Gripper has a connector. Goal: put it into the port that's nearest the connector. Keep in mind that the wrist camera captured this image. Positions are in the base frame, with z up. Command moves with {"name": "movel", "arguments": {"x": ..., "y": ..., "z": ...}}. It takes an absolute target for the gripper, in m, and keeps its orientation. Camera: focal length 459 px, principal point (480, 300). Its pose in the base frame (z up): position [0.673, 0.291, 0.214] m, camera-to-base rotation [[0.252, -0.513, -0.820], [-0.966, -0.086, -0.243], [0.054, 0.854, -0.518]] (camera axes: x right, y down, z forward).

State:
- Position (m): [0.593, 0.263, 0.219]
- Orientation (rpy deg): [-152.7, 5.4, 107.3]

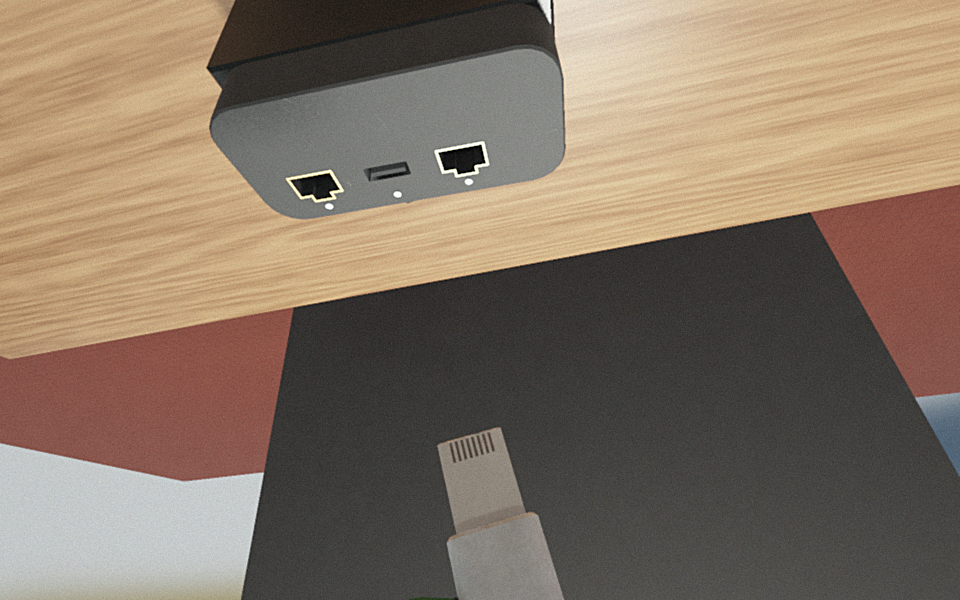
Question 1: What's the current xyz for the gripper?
[0.593, 0.263, 0.219]
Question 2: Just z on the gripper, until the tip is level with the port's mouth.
{"name": "movel", "arguments": {"x": 0.593, "y": 0.263, "z": 0.145}}
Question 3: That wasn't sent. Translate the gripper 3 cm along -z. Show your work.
Now at [0.593, 0.263, 0.219]
Move by [0.000, 0.000, -0.030]
x: 0.593 + 0.000 = 0.593
y: 0.263 + 0.000 = 0.263
z: 0.219 - 0.030 = 0.189
Final answer: {"name": "movel", "arguments": {"x": 0.593, "y": 0.263, "z": 0.189}}
